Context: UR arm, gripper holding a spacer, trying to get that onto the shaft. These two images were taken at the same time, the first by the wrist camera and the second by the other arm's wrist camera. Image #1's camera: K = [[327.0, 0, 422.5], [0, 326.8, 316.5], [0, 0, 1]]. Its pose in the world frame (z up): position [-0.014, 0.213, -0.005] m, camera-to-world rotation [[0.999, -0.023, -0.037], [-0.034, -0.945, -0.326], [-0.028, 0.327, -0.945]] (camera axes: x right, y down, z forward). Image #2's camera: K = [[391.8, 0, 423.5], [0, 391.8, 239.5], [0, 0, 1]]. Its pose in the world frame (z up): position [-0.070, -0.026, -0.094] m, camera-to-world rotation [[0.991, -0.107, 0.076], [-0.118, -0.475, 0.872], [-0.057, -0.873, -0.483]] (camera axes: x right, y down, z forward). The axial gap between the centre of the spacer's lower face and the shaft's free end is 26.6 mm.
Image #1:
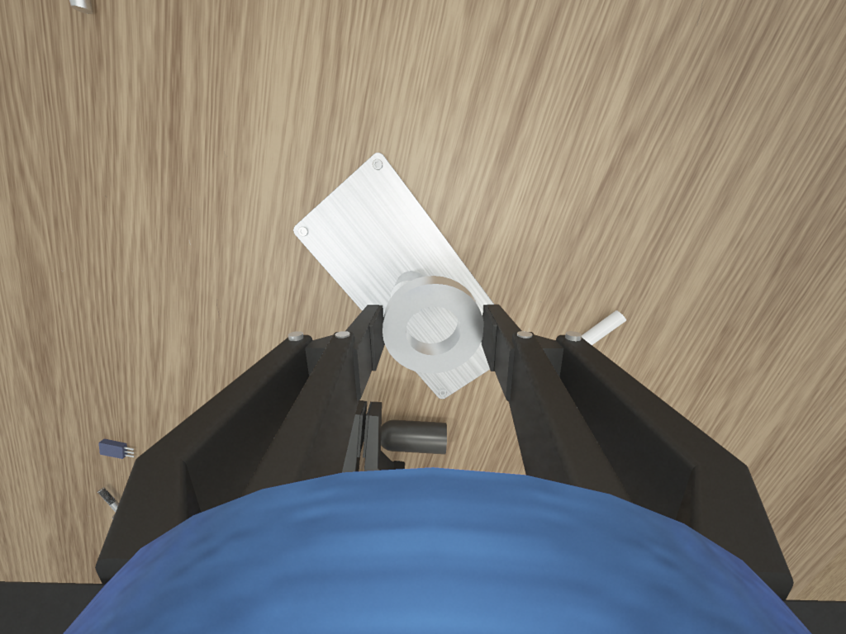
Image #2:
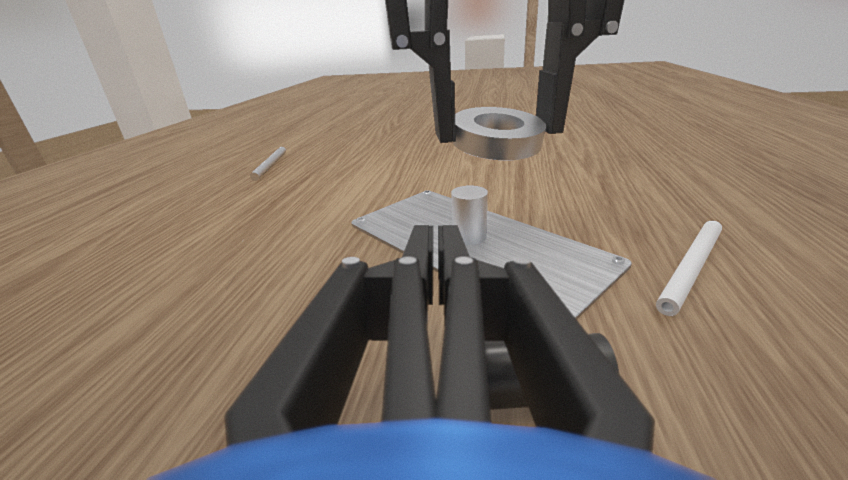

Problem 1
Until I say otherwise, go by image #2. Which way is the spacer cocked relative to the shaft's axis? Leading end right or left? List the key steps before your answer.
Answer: Leading end at (495, 142)
10 mm back along its center line: (498, 122)
If it were straight, that would be at (496, 121)
The difference has a component of 2.1 px right
At about 2.12 px/mm, that's 2.1 / 2.12 = 1.0 mm
Its tail end leans asin(1.0 / 10) = 6° that way, so its leading end points left
Answer: left

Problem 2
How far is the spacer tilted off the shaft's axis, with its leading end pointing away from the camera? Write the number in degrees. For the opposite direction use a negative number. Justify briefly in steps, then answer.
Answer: Leading end at (495, 142)
10 mm back along its center line: (498, 122)
If it were straight, that would be at (496, 121)
The difference has a component of 0.5 px toward the camera
At about 0.47 px/mm, that's 0.5 / 0.47 = 1.1 mm
Its tail end leans asin(1.1 / 10) = 6° that way, so its leading end points away from the camera
Answer: 6

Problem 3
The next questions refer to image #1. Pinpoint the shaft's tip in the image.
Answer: (408, 298)

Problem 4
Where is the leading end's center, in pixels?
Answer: (431, 320)

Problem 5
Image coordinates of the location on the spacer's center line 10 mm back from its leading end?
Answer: (433, 331)

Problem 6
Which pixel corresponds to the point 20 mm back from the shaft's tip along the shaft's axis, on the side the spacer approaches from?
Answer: (405, 309)

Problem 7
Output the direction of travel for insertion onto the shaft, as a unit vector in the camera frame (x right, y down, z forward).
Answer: [0.03, -0.33, 0.94]

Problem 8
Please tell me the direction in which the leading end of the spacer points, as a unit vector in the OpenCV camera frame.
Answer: [-0.05, -0.44, 0.90]

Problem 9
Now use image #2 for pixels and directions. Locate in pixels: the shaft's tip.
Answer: (469, 192)

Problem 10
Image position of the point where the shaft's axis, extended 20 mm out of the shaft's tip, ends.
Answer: (469, 155)

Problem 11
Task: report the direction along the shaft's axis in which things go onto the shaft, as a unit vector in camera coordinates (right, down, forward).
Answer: [0.06, 0.87, 0.48]

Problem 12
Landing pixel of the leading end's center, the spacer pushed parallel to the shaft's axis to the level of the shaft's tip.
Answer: (494, 192)

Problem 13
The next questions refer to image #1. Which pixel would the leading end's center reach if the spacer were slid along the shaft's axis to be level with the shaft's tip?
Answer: (431, 304)
